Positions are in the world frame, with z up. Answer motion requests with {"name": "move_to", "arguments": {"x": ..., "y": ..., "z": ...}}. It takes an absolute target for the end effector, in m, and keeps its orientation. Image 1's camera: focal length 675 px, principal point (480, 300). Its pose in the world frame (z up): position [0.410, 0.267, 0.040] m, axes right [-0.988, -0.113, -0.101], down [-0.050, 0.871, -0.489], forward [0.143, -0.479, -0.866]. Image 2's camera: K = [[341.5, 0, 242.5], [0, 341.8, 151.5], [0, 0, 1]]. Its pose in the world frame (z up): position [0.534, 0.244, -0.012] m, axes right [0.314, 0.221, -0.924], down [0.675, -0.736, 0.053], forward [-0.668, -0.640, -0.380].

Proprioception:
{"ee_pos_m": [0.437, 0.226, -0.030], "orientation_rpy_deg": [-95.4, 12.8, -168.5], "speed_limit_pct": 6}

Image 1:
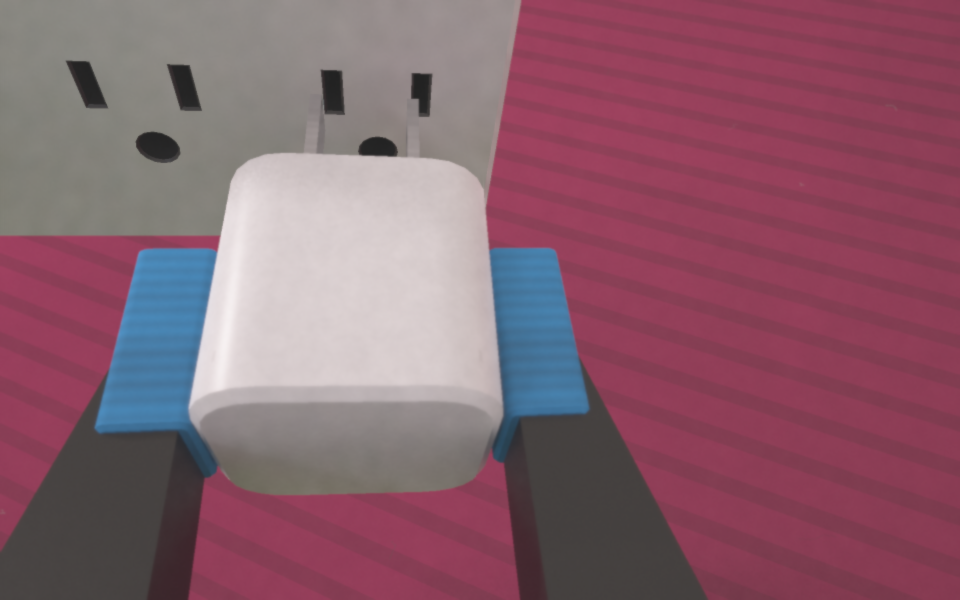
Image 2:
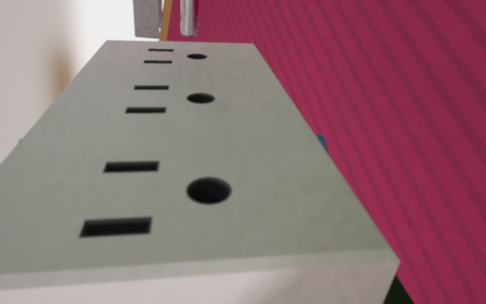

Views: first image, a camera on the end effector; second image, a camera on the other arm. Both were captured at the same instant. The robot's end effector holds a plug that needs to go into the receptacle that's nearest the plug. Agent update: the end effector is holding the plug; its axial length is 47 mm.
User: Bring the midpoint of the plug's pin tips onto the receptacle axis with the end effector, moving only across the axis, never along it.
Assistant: {"name": "move_to", "arguments": {"x": 0.436, "y": 0.226, "z": -0.033}}
